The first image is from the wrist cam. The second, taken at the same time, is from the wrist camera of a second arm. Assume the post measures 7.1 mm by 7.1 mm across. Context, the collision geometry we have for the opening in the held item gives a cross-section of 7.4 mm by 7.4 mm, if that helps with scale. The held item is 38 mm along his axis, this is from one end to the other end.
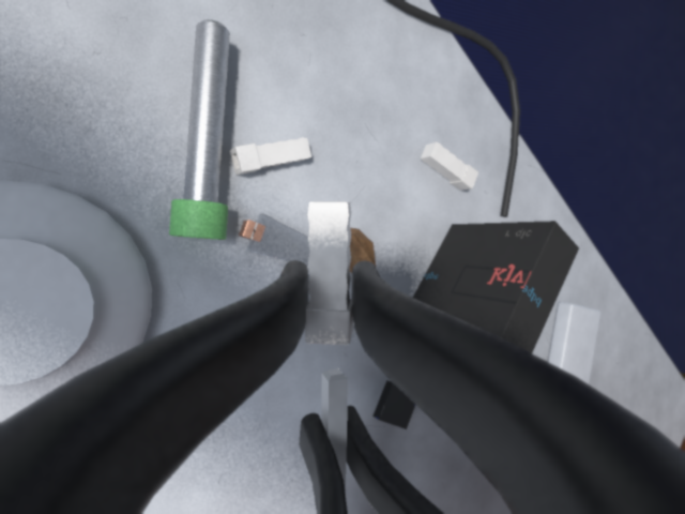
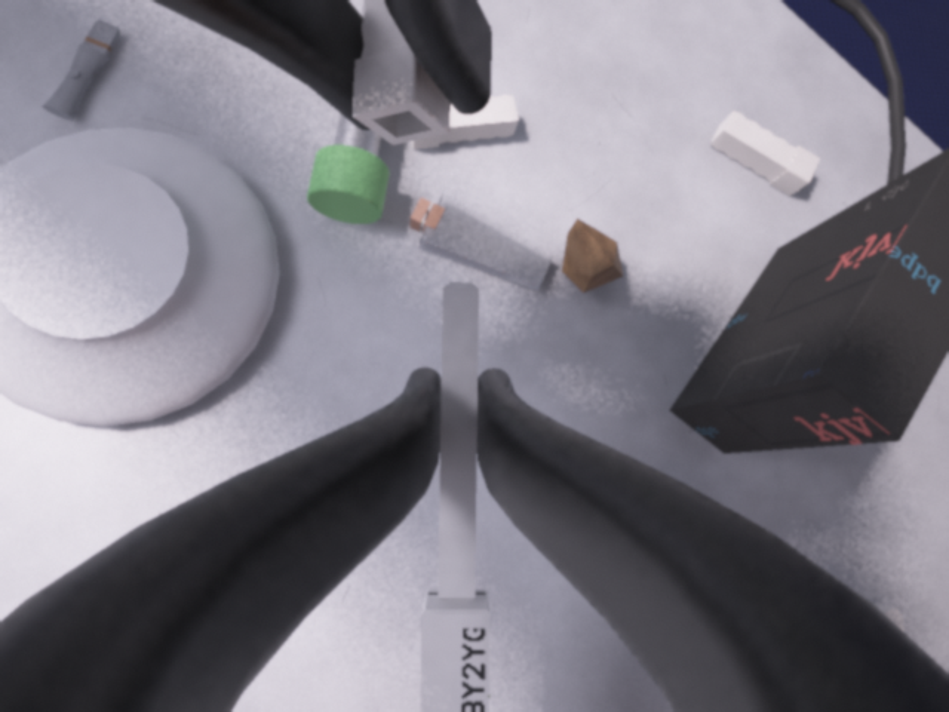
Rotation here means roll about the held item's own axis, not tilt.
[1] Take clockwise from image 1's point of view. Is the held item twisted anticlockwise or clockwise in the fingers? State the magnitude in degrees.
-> 7.4 deg clockwise
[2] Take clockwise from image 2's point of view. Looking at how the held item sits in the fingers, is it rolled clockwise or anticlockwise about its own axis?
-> anticlockwise
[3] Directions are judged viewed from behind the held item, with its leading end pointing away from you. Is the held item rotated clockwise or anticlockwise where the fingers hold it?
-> clockwise
